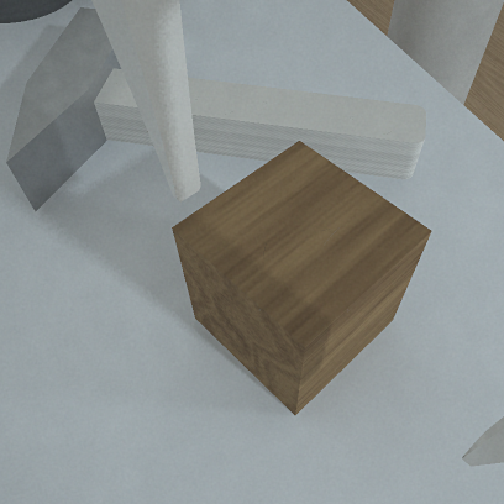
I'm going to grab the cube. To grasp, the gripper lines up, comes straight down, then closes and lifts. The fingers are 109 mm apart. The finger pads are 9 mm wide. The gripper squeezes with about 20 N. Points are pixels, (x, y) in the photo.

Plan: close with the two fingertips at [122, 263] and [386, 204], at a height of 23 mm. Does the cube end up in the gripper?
No.
